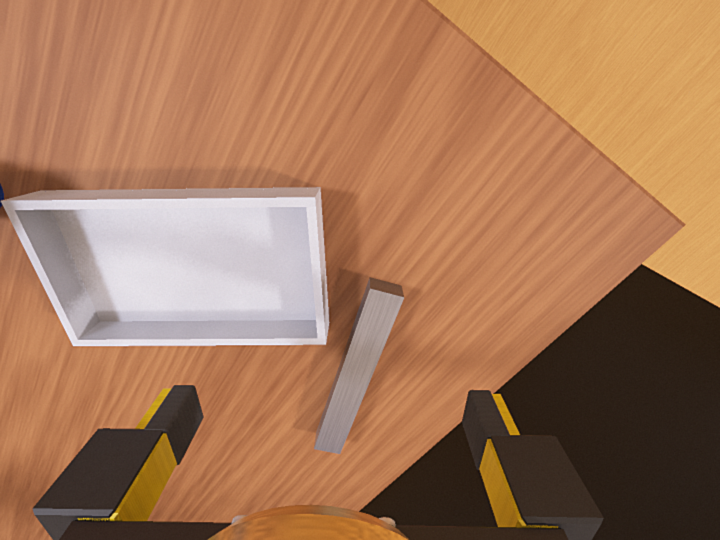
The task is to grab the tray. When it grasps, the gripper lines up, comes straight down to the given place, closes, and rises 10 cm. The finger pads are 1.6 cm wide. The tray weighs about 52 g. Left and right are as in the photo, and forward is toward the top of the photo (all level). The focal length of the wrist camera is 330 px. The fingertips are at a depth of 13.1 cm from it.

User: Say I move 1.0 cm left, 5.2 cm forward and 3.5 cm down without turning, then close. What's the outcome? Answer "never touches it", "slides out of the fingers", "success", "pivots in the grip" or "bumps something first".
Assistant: never touches it
